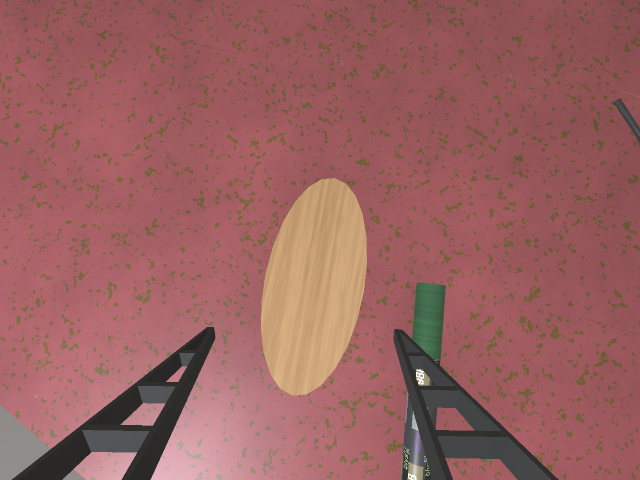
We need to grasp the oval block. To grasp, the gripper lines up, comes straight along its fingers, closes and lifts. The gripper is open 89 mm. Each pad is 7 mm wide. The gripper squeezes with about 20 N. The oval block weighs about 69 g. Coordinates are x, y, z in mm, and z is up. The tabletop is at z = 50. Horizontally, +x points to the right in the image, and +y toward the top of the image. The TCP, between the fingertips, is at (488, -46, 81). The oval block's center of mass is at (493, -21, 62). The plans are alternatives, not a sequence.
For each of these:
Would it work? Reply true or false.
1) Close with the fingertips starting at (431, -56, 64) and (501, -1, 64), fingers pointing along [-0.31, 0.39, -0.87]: false
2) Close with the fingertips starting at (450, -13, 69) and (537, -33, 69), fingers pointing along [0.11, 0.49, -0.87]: true
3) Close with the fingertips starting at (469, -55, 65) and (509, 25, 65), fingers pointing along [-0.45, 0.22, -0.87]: false
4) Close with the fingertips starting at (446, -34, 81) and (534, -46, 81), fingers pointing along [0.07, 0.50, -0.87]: false
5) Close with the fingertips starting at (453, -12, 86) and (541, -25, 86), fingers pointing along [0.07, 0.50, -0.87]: false
